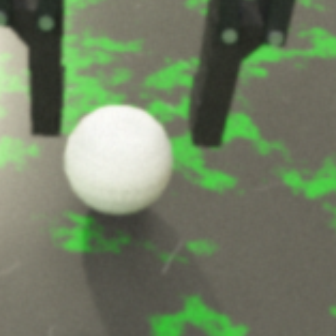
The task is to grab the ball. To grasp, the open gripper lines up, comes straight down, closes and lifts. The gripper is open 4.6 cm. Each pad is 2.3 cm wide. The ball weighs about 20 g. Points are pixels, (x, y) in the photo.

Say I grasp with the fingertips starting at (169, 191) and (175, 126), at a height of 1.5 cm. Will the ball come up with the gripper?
No
